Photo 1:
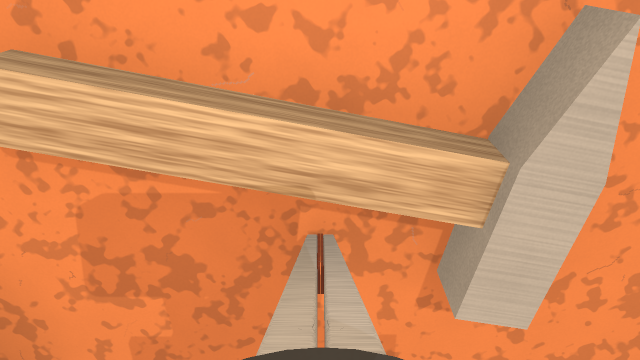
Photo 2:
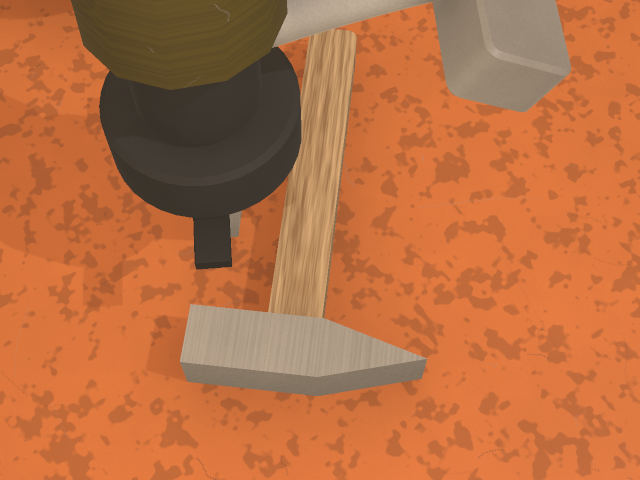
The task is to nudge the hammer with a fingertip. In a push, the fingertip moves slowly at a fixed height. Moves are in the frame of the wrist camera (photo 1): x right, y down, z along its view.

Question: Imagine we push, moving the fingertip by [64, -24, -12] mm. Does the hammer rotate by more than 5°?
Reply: No.

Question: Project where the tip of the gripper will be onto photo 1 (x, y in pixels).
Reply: [524, 177]

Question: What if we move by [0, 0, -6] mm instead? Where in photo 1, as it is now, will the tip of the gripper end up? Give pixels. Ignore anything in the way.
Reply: [319, 249]

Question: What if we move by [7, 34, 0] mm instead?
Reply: [340, 346]
